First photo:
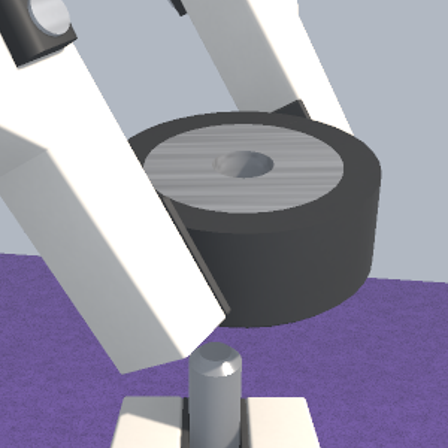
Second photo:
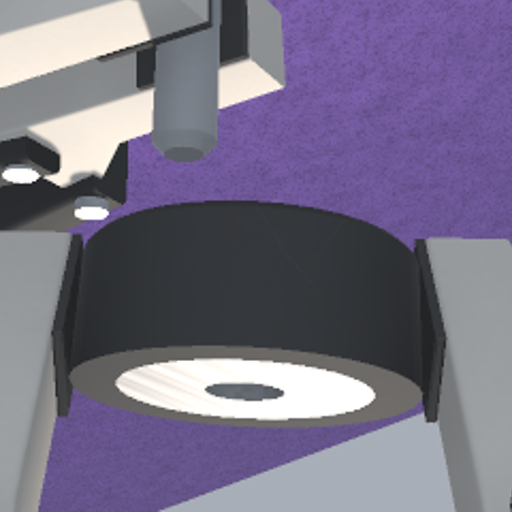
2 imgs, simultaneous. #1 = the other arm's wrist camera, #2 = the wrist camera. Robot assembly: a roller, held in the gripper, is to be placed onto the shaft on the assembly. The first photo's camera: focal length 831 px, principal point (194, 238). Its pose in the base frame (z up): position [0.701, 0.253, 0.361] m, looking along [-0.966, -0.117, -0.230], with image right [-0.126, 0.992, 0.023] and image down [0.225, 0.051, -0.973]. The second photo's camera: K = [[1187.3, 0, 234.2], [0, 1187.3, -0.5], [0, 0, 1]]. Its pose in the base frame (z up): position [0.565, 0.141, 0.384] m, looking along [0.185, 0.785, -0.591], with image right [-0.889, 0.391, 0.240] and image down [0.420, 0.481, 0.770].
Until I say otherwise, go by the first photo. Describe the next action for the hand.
Move the roller 3.2 mm to the left and 6.3 mm toward the viewer. Then slide it straight on.
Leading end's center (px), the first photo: (242, 254)
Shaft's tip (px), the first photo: (215, 351)
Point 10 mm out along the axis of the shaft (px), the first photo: (216, 286)
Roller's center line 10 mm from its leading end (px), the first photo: (242, 185)
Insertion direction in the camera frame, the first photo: [0.00, 0.87, 0.49]
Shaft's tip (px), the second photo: (183, 154)
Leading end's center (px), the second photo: (250, 258)
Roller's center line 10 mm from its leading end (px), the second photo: (246, 359)
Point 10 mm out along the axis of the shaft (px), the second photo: (180, 247)
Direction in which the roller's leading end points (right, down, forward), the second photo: [0.05, -0.86, 0.51]
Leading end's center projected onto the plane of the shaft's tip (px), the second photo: (251, 155)
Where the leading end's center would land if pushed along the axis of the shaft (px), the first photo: (240, 323)
